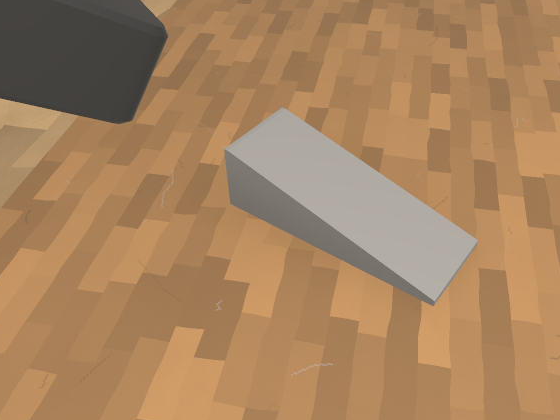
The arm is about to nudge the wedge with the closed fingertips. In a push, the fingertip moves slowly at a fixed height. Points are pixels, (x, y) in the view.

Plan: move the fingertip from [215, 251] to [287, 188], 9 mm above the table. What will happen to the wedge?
It slides, and turns clockwise by about 25° (seen from above).
